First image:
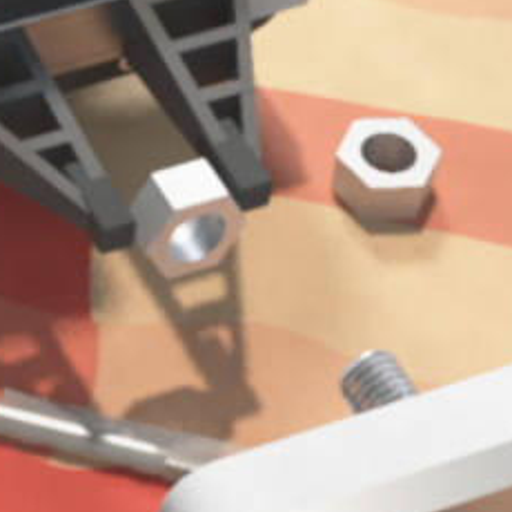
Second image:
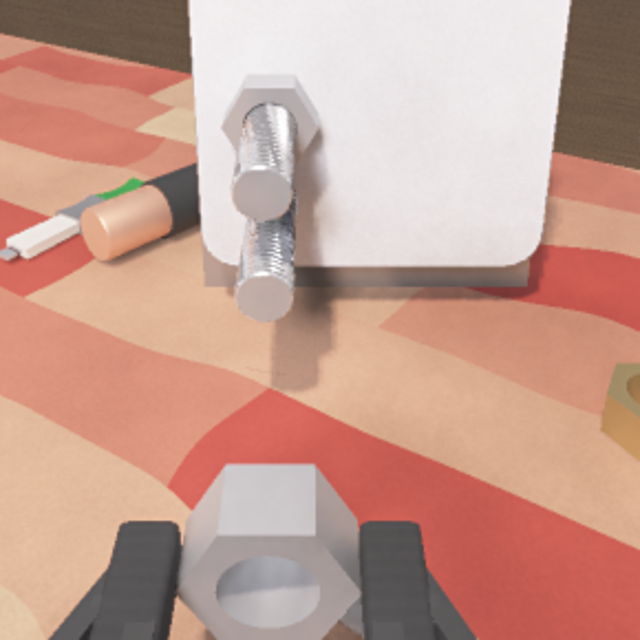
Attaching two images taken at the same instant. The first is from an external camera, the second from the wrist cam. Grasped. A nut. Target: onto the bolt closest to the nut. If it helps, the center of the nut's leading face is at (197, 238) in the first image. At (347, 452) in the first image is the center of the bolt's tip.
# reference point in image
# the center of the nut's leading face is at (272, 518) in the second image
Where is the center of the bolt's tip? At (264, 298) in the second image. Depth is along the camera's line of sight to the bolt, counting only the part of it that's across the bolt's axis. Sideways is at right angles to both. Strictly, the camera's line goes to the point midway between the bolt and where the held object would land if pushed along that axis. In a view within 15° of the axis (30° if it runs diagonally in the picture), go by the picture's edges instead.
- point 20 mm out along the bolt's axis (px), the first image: (297, 374)
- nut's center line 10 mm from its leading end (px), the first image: (173, 203)
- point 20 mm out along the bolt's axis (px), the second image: (257, 366)
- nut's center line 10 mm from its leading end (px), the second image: (268, 591)
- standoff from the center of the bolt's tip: 54.7 mm
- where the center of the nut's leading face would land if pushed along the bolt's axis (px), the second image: (284, 281)
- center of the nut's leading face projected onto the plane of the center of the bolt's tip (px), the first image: (331, 444)
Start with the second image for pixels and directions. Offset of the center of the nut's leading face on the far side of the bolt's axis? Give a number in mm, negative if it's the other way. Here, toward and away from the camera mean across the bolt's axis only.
-4.3
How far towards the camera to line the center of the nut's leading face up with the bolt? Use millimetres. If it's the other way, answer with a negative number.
-4.3
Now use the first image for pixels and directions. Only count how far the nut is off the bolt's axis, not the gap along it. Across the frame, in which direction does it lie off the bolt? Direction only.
left
